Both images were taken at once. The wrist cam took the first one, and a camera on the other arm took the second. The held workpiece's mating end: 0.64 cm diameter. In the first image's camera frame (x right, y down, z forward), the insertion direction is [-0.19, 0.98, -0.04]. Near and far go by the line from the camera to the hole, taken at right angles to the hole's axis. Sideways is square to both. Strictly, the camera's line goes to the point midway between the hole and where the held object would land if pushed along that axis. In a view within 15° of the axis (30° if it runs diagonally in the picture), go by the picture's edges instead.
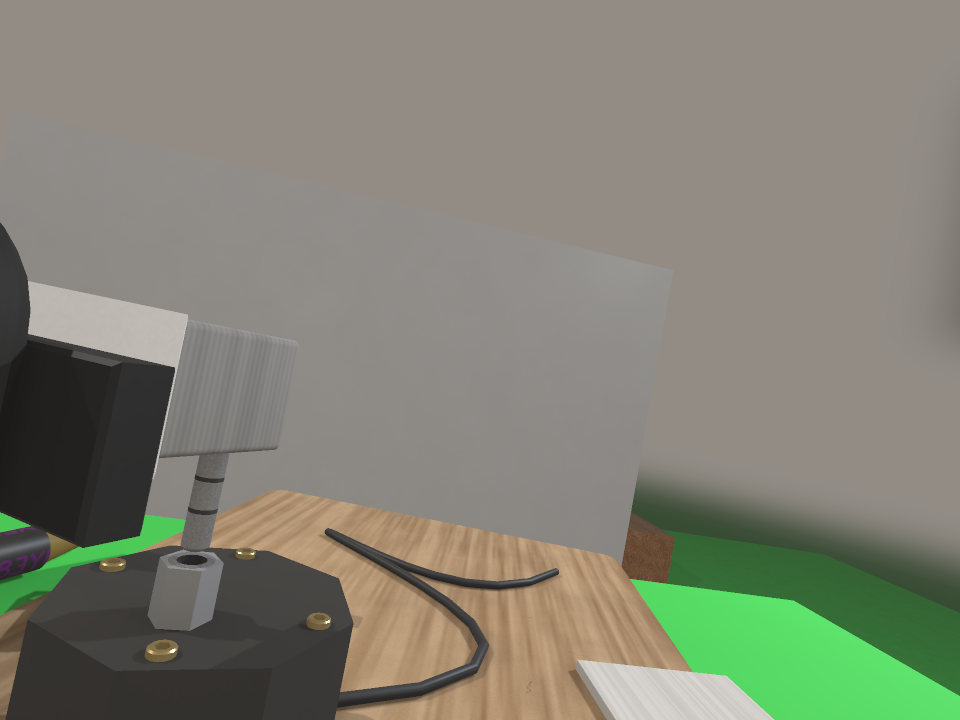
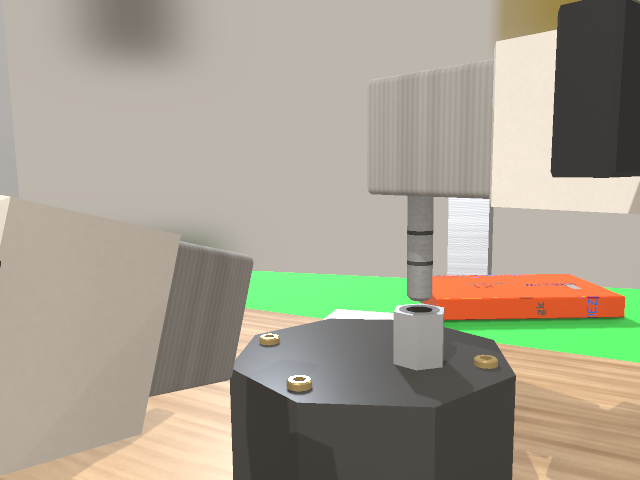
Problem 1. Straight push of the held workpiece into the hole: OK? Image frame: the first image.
Yes. It's lined up and straight, so slide it straight in.
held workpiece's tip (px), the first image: (194, 548)
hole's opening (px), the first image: (192, 560)
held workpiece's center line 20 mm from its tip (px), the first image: (212, 464)
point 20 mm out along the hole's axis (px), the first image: (209, 475)
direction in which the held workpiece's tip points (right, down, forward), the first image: [-0.19, 0.98, -0.05]
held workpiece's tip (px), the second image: (419, 299)
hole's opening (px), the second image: (419, 309)
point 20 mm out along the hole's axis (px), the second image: (420, 230)
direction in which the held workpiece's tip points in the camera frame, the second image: [0.01, 0.99, 0.13]
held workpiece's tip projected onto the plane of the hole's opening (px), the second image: (419, 309)
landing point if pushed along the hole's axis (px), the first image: (192, 559)
